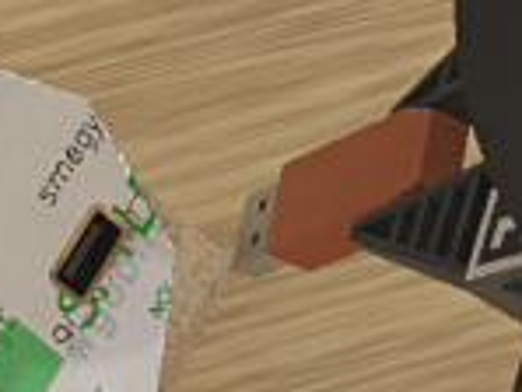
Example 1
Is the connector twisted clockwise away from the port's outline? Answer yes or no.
No
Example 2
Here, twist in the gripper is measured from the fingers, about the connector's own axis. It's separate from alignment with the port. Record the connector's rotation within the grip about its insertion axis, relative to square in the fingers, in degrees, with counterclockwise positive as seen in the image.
+6°
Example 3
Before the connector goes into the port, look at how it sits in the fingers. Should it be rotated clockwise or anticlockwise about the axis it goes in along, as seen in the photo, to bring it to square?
It should be rotated clockwise.
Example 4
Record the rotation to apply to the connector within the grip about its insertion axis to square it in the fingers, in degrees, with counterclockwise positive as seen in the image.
-6°
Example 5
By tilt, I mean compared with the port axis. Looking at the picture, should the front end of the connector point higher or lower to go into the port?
higher
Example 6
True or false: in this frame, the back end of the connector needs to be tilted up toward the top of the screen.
False
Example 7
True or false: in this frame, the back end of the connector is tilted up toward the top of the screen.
True
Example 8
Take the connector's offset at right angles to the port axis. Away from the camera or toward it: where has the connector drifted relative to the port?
Away from it
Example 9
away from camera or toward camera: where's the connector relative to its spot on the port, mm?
away from camera, 26.2 mm
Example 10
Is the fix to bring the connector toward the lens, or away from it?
Toward the lens, 26.2 mm.
